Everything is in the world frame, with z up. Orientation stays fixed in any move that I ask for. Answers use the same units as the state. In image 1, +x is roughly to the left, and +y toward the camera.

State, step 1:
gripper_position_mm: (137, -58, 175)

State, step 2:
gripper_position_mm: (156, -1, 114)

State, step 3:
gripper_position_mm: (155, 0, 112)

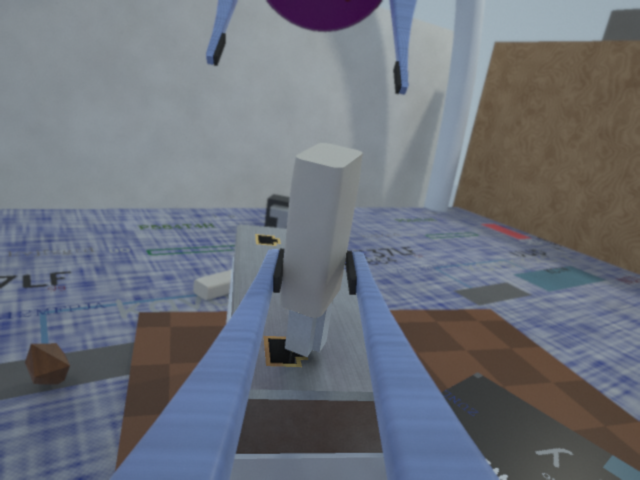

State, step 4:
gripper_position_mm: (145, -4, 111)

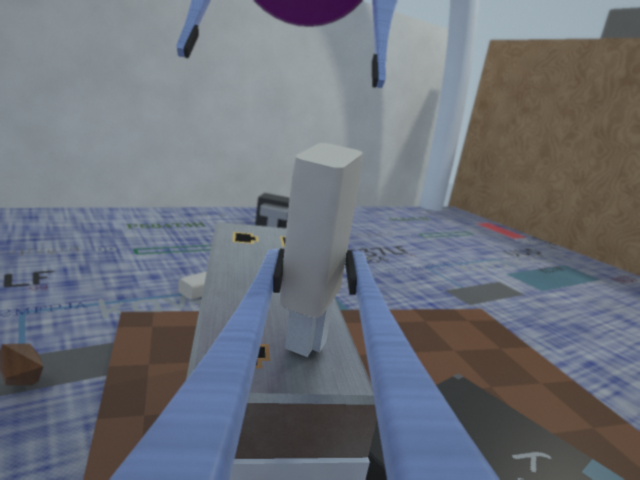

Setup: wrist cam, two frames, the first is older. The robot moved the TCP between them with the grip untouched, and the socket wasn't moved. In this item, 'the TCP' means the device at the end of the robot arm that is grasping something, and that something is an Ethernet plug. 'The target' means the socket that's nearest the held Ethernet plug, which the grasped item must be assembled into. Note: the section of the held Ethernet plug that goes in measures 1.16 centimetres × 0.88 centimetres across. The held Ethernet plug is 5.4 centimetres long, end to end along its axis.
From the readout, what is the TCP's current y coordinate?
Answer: -4 mm
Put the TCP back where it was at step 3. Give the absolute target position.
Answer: (155, 0, 112)
